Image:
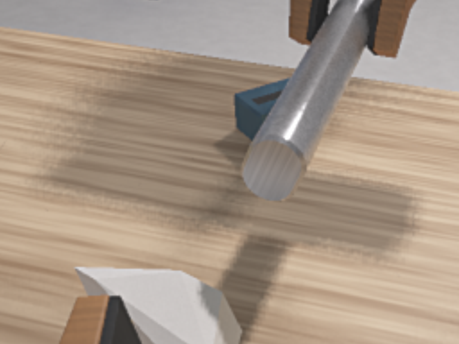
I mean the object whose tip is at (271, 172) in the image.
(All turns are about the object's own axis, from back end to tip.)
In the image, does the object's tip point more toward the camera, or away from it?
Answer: toward
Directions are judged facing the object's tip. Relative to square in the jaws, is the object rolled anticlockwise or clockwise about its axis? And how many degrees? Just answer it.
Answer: 23° clockwise
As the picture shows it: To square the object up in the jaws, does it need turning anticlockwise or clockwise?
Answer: anticlockwise
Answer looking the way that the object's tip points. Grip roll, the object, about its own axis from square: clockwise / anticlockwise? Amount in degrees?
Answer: 23° anticlockwise
